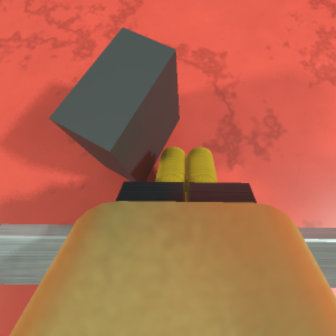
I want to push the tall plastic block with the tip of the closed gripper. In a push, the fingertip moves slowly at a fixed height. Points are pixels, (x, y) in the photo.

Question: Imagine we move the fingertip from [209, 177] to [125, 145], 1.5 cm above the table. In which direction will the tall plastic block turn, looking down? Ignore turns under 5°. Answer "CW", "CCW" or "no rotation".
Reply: CW
